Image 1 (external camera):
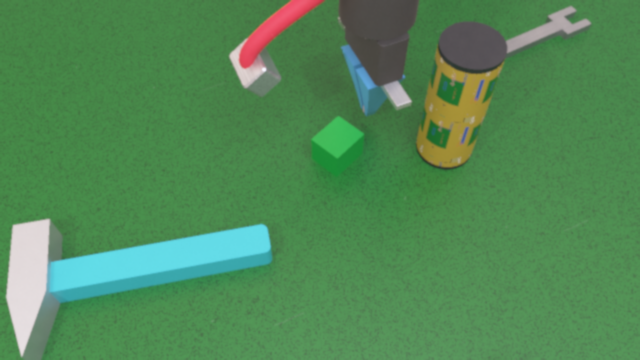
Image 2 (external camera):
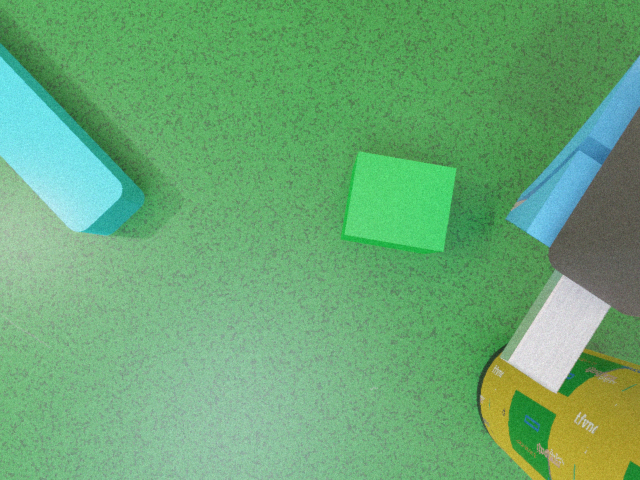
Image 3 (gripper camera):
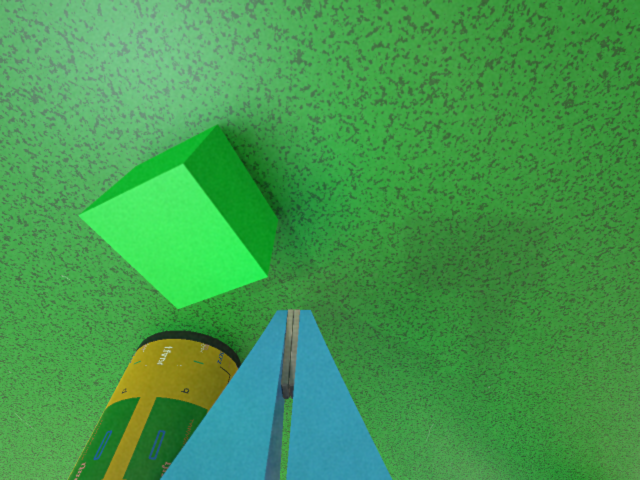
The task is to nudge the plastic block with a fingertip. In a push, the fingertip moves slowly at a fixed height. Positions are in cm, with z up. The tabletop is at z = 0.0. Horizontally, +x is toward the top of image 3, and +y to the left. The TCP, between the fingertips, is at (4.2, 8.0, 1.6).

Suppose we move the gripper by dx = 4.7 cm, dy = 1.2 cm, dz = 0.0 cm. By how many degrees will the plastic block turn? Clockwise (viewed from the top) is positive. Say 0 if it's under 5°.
-32

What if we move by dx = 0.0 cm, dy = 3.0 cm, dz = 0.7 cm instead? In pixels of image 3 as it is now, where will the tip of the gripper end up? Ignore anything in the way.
(211, 331)

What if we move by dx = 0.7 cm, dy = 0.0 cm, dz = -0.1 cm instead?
(294, 300)
